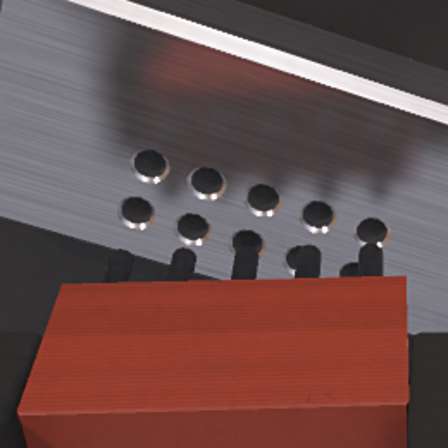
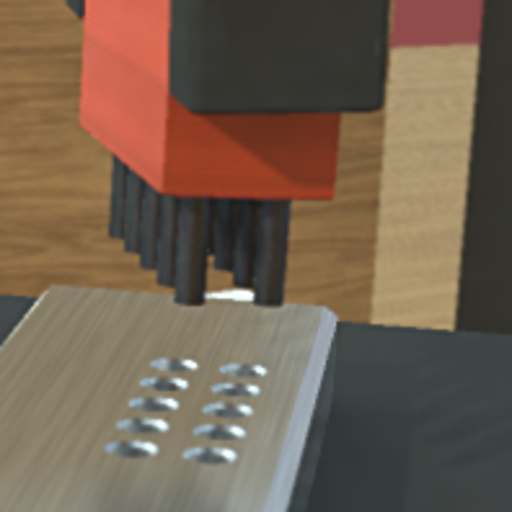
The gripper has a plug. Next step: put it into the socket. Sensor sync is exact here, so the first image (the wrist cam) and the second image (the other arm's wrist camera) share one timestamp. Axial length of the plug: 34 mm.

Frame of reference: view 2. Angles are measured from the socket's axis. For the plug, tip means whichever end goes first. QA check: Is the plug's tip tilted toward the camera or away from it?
The tip is tilted 2° toward the camera.
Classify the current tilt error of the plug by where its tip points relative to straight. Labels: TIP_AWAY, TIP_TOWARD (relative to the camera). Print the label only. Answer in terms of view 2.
TIP_TOWARD
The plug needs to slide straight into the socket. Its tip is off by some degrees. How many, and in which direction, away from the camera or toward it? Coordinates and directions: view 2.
2 degrees, toward the camera.
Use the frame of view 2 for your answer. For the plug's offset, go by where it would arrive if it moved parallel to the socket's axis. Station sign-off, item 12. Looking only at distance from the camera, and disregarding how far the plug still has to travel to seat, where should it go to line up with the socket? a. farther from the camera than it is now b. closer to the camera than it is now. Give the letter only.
b
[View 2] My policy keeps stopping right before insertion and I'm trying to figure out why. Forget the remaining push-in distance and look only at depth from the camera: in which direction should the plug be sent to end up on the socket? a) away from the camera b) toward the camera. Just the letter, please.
b
